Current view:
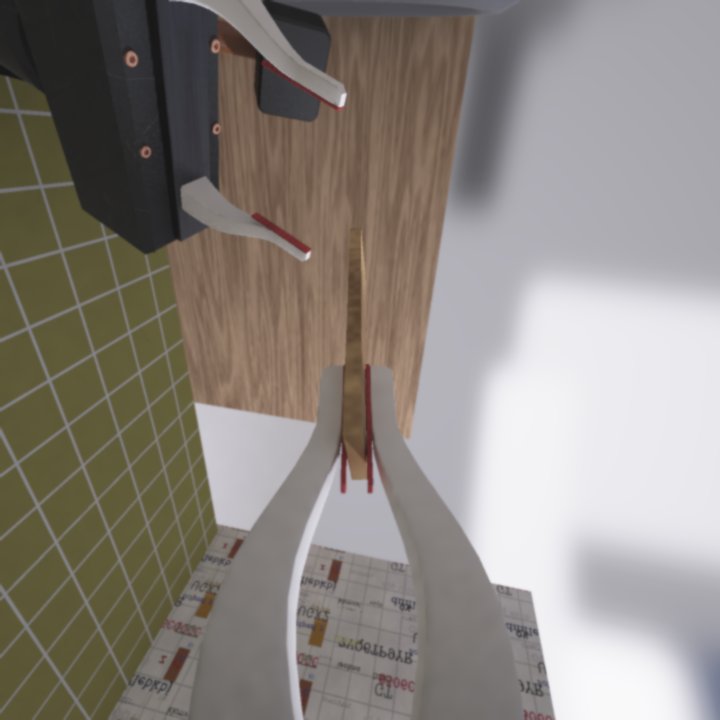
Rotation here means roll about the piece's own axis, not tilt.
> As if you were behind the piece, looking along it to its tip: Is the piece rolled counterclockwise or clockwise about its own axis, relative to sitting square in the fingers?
counterclockwise
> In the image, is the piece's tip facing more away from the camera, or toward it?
away
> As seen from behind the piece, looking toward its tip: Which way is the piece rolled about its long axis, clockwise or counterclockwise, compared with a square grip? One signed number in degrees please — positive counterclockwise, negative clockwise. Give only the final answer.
6
